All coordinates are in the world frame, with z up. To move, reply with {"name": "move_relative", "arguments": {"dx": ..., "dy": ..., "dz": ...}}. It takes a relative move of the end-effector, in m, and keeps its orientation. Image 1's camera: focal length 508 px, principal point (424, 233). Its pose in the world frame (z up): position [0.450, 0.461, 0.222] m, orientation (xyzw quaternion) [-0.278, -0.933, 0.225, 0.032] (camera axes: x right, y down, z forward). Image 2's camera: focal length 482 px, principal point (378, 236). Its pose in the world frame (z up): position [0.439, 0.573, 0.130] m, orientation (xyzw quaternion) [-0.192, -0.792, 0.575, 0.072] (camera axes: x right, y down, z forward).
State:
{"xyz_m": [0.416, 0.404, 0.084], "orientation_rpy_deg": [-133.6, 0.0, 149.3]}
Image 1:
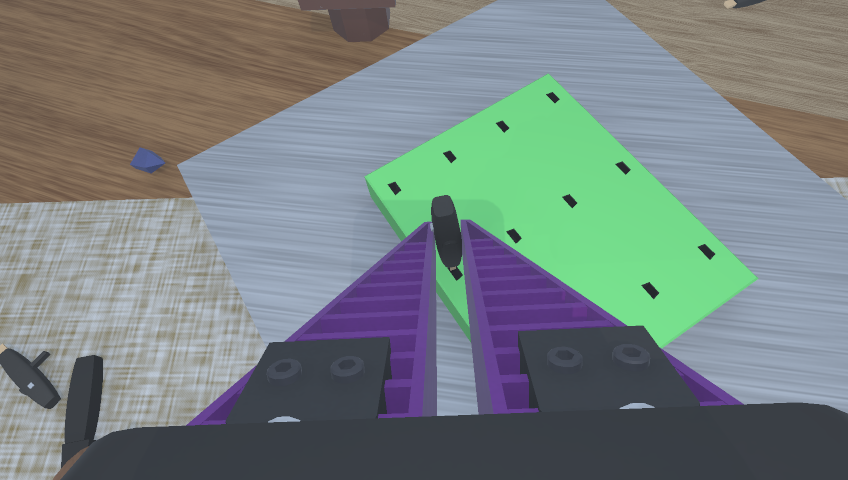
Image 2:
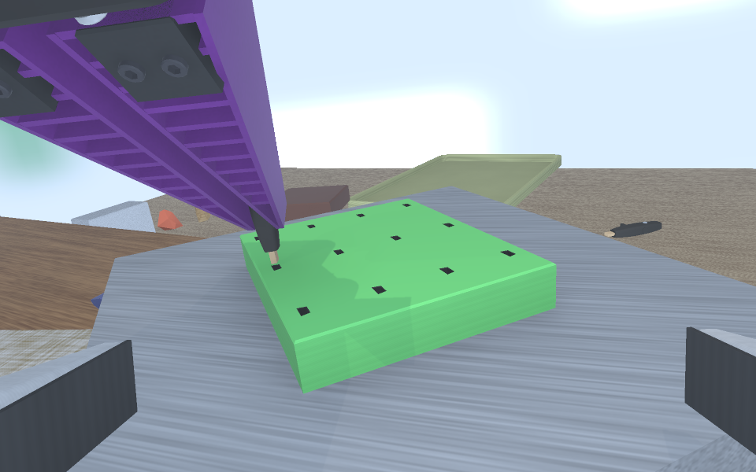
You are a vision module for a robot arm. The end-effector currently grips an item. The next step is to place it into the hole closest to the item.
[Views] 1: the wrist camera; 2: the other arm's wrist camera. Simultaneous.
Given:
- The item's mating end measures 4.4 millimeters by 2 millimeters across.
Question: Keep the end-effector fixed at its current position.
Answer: {"name": "move_relative", "arguments": {"dx": 0.000, "dy": 0.000, "dz": 0.000}}
